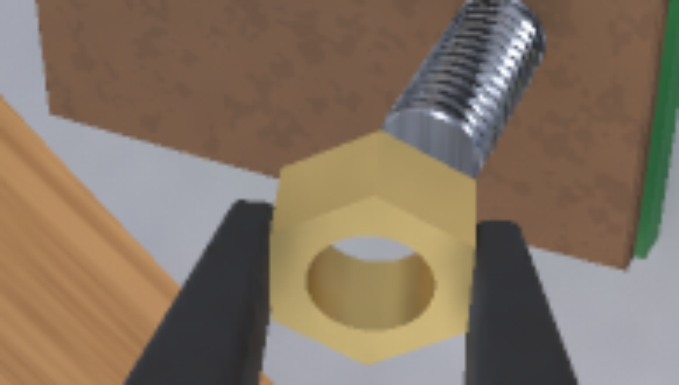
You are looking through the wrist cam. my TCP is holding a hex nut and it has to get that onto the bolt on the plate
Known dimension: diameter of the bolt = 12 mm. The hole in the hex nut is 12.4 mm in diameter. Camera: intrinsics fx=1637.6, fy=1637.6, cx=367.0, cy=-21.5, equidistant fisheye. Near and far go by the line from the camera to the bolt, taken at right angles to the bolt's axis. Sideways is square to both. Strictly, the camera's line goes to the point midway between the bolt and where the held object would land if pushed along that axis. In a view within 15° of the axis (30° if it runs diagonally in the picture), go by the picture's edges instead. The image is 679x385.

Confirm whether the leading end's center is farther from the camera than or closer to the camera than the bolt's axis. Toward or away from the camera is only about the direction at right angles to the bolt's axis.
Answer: closer

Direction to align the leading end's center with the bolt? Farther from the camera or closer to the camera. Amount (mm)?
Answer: farther, 2.6 mm

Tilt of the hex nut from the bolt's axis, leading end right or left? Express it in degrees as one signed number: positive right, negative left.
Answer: -17

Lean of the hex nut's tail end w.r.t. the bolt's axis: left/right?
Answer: right
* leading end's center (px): [376, 215]
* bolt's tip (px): [427, 154]
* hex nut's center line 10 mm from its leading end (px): [370, 283]
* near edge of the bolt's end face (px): [448, 119]
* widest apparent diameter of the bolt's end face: 106 px
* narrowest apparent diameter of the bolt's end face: 79 px
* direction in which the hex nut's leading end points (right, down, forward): [0.07, -0.53, 0.85]
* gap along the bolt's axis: 14.7 mm
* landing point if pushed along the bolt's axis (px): [428, 133]
